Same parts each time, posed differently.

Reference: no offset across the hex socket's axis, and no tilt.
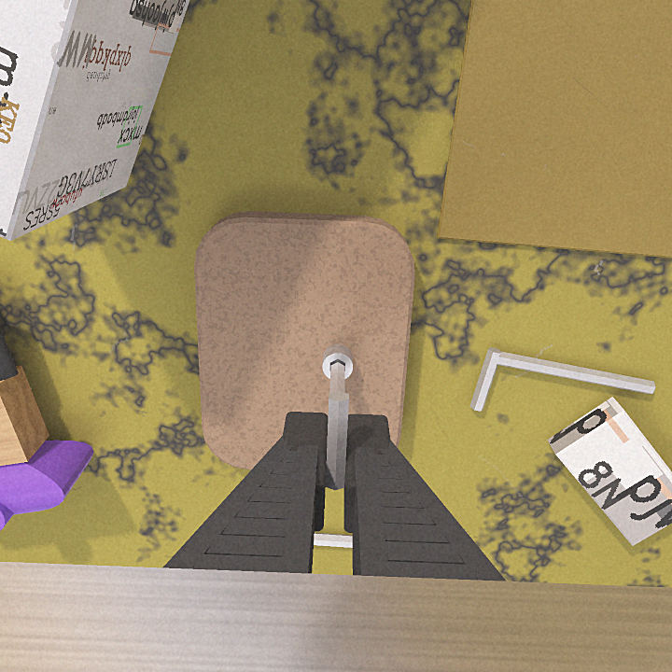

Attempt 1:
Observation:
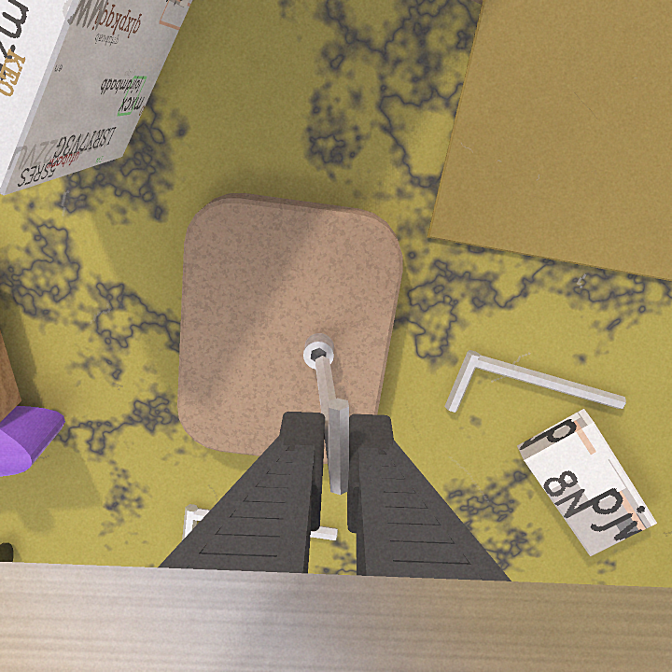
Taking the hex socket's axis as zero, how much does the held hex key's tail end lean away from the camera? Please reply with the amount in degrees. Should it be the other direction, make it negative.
3
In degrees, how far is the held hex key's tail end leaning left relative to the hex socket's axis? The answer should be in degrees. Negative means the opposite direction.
-6
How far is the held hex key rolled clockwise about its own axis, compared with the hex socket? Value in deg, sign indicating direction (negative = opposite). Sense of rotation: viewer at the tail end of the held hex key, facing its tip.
-8

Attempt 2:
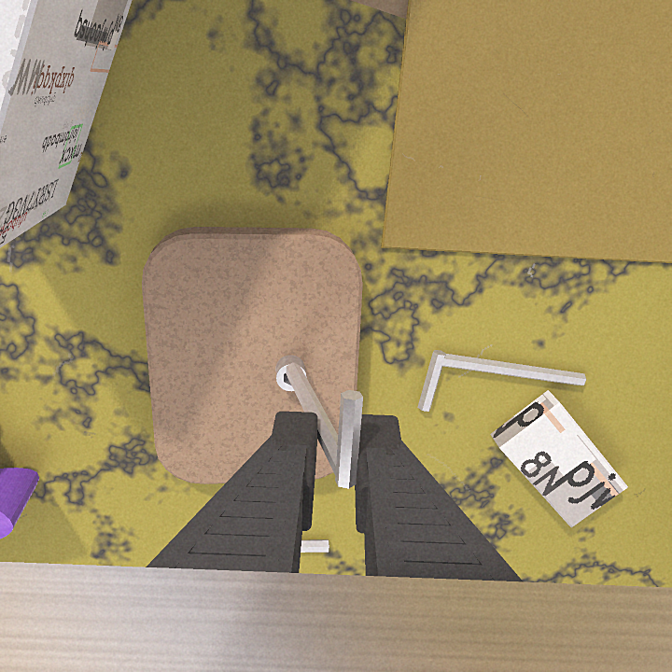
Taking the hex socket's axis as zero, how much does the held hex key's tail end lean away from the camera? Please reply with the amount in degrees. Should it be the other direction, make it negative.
1
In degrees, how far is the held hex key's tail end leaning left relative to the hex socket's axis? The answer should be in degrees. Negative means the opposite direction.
-9
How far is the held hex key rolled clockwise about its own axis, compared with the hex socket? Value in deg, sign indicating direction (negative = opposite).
1

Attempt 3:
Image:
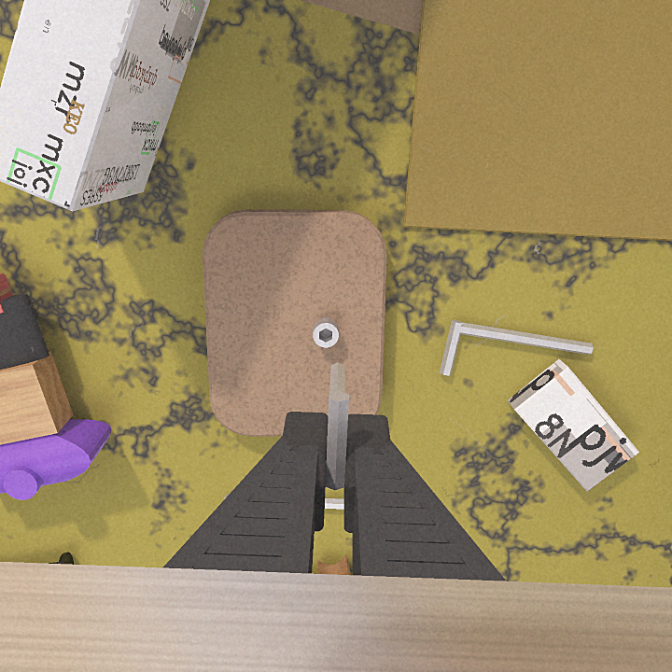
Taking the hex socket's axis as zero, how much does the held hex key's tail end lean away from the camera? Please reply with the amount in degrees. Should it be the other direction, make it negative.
5
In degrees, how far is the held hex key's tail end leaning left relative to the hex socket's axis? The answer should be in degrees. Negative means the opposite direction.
3
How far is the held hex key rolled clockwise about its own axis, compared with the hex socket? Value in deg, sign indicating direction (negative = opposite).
1

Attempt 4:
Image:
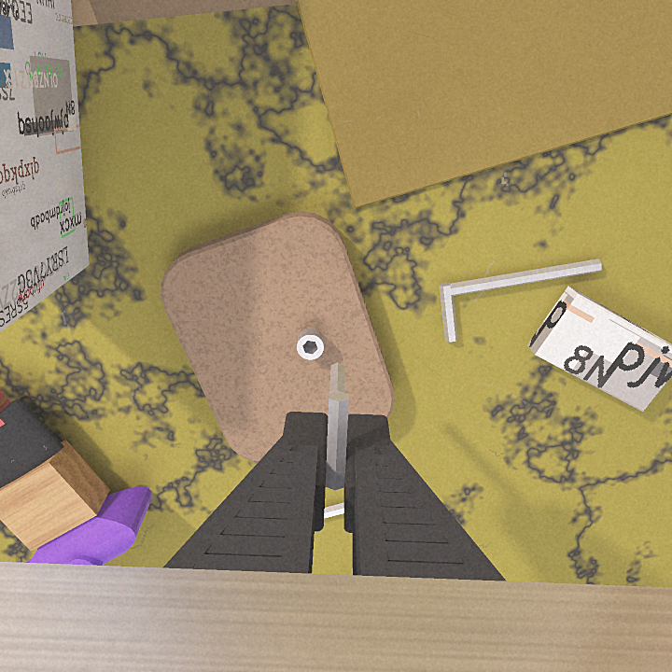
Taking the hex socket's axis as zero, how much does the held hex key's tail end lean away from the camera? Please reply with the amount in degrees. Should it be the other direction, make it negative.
1
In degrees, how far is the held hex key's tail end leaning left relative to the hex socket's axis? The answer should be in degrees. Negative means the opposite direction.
2
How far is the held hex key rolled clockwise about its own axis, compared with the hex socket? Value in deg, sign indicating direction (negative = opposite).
21

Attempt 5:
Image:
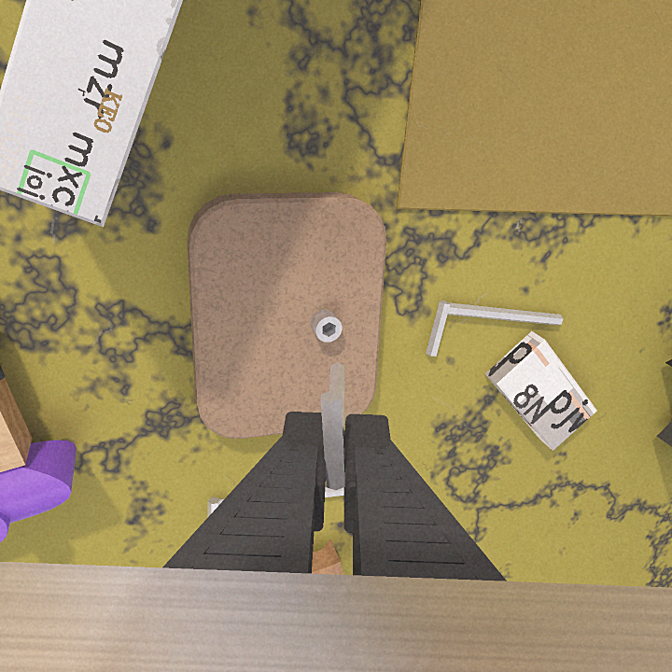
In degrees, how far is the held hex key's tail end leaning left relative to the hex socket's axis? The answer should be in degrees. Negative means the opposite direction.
18
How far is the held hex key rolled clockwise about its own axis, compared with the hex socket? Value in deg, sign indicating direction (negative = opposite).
-5

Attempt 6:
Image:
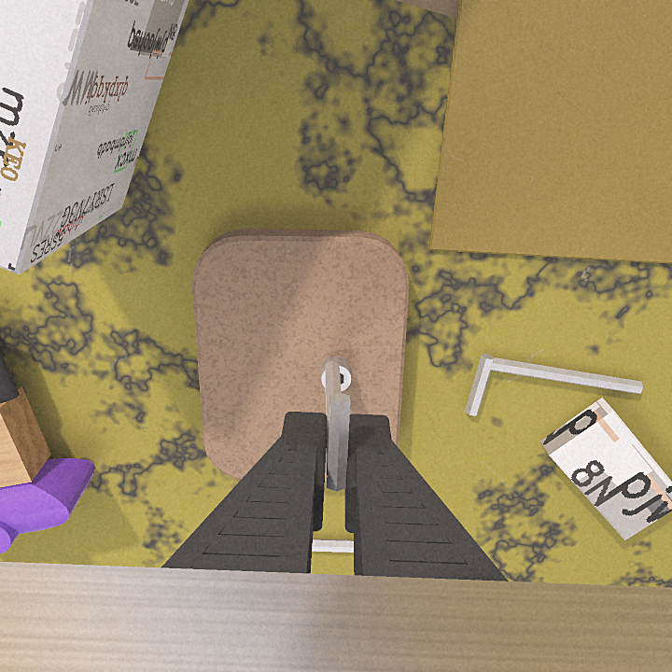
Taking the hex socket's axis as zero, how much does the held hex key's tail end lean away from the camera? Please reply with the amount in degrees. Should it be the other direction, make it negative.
0
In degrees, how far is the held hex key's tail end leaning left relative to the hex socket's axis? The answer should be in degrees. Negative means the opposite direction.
0
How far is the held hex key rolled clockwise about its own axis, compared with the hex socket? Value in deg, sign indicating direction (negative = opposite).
1

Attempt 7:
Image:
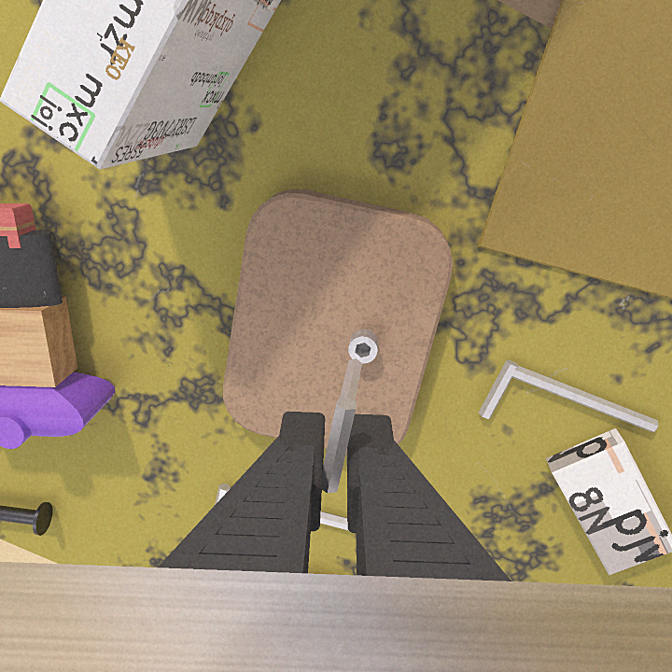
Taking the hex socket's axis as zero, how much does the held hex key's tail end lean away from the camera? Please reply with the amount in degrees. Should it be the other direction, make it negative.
4
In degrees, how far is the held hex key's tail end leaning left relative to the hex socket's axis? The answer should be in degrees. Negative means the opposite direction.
2
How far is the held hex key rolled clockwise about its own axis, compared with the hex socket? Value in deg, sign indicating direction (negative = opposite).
-1
